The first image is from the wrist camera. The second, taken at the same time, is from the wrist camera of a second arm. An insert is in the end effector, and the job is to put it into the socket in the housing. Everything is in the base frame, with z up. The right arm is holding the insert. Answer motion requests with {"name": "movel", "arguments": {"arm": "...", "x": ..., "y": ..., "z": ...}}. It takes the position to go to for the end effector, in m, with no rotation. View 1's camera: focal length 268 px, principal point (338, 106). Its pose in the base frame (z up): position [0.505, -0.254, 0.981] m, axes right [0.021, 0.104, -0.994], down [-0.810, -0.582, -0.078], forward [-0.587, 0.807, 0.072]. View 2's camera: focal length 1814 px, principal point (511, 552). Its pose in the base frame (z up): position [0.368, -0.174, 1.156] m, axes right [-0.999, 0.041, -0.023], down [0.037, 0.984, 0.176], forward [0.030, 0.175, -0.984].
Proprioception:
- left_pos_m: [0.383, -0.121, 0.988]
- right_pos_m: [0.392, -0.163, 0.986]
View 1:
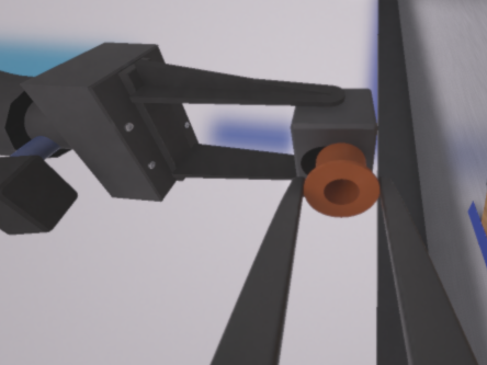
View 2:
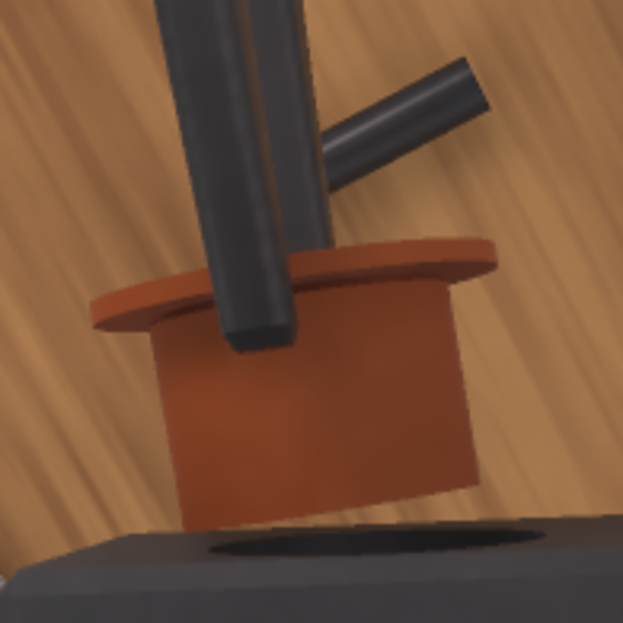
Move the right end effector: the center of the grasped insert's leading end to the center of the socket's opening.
{"name": "movel", "arguments": {"arm": "right", "x": 0.387, "y": -0.161, "z": 0.995}}
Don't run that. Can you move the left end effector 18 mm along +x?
{"name": "movel", "arguments": {"arm": "left", "x": 0.401, "y": -0.121, "z": 0.988}}
